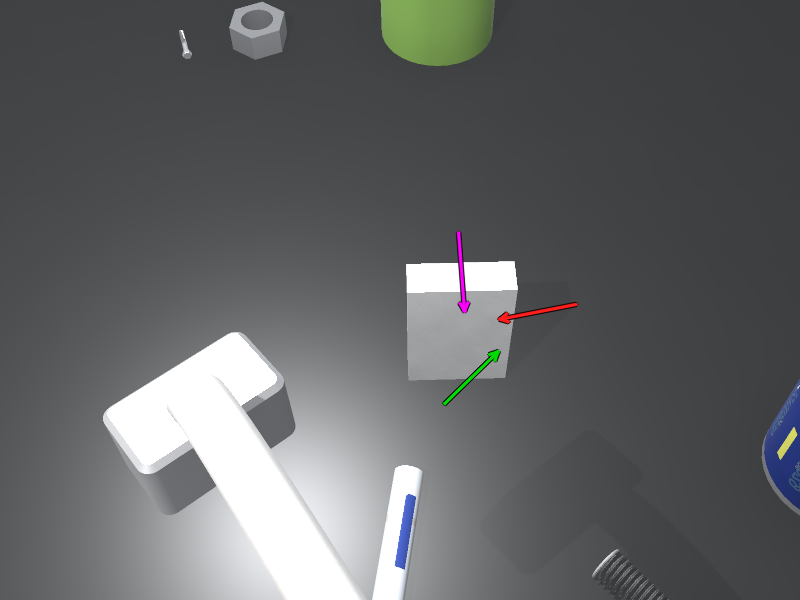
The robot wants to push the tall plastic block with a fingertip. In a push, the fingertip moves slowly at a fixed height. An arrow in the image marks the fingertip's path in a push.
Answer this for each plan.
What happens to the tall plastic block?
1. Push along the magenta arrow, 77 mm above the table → It starts to tip over.
